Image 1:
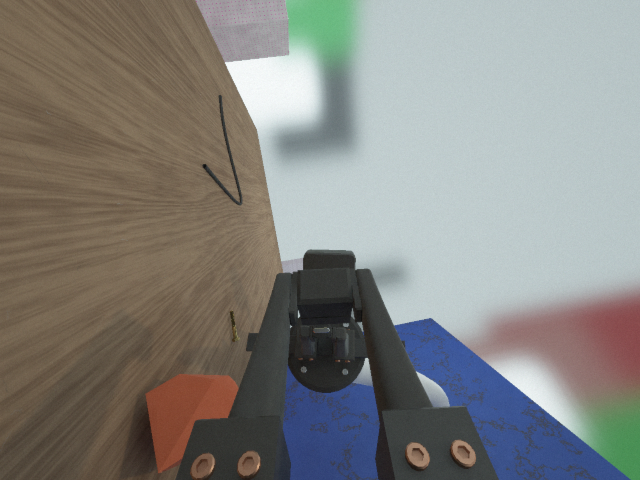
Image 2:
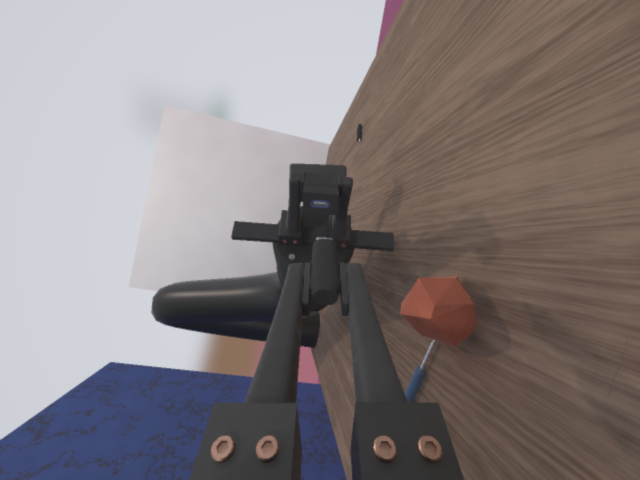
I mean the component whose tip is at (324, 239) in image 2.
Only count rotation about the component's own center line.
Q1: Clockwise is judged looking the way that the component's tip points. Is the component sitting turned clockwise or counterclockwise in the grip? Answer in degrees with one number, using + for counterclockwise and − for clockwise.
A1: -4
